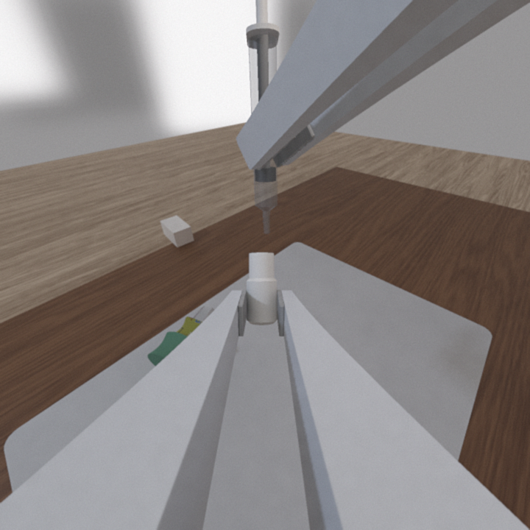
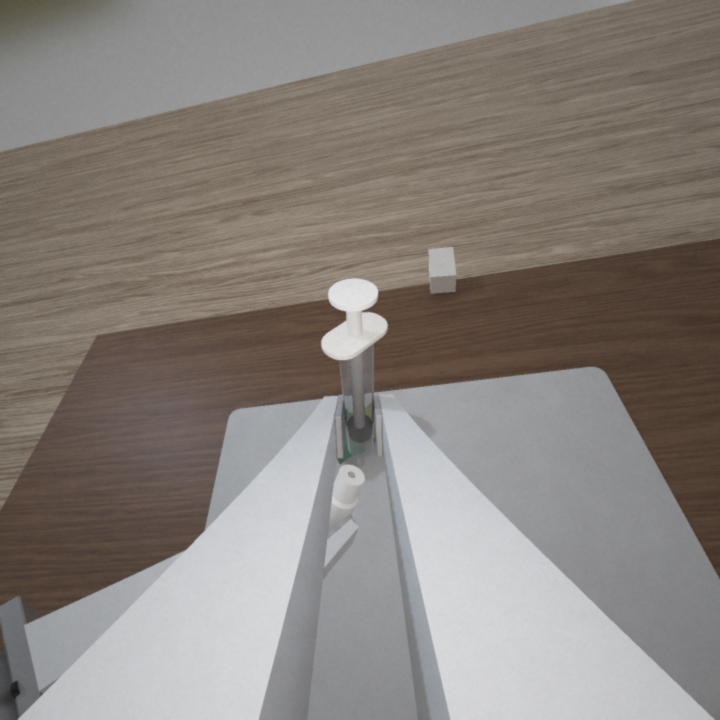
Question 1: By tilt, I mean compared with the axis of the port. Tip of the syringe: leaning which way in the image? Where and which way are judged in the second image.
Right
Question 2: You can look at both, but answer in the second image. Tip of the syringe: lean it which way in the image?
Left
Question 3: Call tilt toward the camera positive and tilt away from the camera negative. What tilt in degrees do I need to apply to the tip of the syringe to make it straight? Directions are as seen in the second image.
+25°
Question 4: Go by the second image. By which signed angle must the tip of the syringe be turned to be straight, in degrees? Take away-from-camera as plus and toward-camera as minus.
-25°
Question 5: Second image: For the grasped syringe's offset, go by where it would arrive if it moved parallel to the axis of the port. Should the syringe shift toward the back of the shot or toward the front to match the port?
Toward the back
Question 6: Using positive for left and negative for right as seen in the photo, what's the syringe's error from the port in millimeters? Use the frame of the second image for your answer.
-2.1 mm
